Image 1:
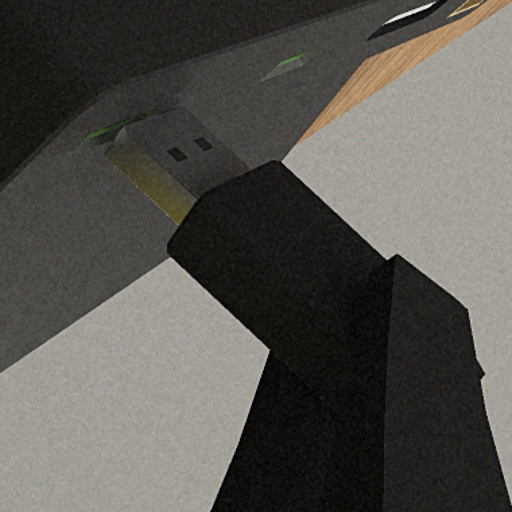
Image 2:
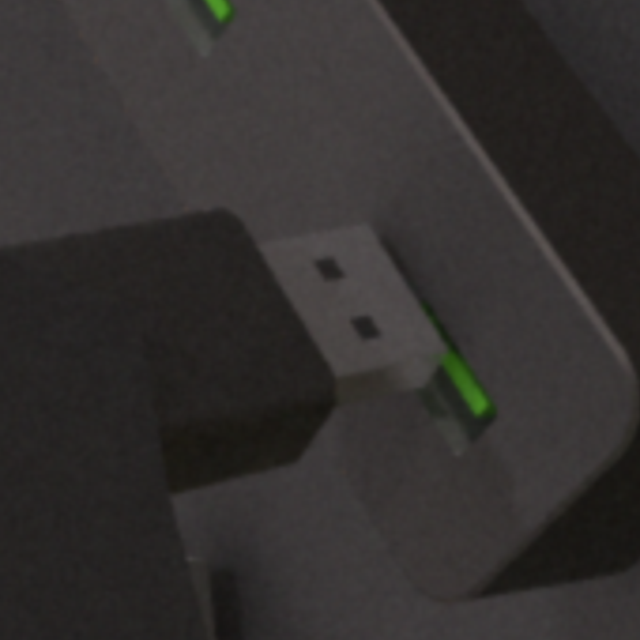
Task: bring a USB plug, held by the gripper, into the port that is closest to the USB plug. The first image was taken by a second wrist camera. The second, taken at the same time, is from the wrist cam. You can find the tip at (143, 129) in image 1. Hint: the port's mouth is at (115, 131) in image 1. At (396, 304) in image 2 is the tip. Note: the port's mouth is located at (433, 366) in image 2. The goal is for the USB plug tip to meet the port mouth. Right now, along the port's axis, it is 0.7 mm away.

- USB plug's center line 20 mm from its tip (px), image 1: (274, 251)
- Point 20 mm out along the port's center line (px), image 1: (228, 281)
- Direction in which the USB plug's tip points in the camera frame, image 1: [-0.73, -0.68, 0.04]
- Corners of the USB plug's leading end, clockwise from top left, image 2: (369, 221), (452, 351), (424, 387), (344, 260)
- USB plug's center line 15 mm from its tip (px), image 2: (228, 341)
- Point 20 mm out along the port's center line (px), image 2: (232, 378)
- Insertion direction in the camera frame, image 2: [0.75, -0.03, 0.66]
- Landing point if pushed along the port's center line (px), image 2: (403, 304)
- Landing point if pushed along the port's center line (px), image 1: (140, 124)

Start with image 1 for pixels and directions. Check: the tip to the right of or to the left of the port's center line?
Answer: Right

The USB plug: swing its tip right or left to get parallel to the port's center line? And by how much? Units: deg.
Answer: 10° right

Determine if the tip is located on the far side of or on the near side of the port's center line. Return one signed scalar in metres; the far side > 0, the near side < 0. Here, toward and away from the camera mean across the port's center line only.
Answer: +0.0046

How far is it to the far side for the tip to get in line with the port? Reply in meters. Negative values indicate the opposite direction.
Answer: -0.0046

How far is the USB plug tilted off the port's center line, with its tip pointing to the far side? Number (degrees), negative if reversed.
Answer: +8

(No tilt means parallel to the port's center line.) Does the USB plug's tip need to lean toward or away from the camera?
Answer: It needs to lean toward the camera.

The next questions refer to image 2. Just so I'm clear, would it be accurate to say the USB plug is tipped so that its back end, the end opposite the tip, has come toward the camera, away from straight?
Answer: No

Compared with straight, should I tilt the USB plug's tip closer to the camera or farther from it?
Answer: Farther from the camera.
